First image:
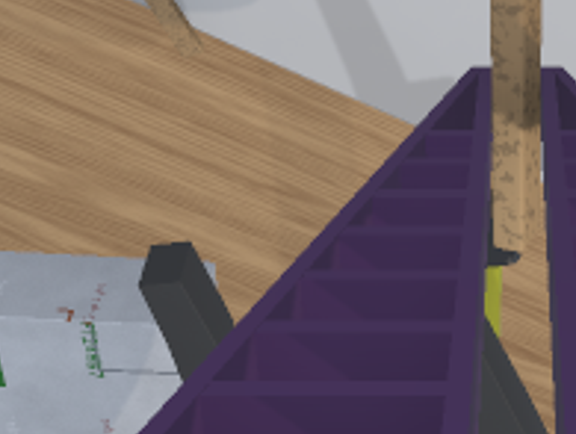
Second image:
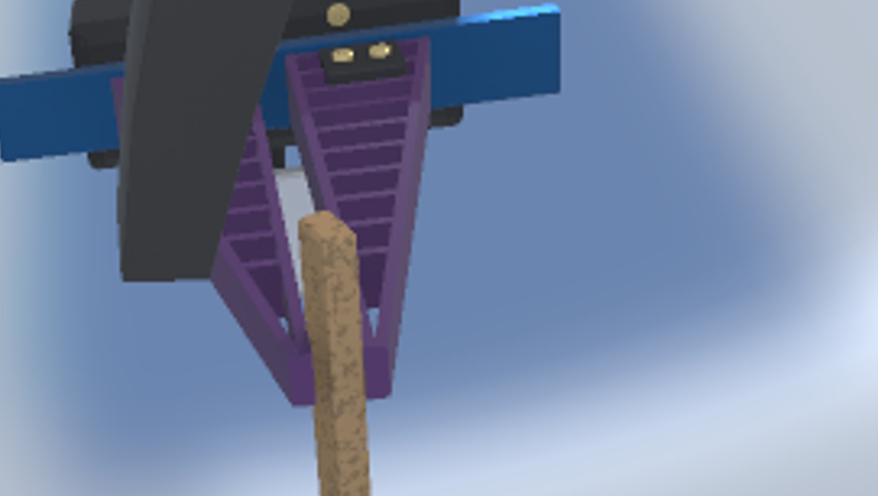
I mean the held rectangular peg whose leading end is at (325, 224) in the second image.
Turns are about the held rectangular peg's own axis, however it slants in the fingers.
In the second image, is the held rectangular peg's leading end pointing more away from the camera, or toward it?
toward
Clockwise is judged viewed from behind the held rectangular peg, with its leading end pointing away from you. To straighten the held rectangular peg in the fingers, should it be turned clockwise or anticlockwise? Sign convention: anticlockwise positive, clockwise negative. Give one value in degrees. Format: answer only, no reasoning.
20
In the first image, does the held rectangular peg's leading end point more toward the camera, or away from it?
away
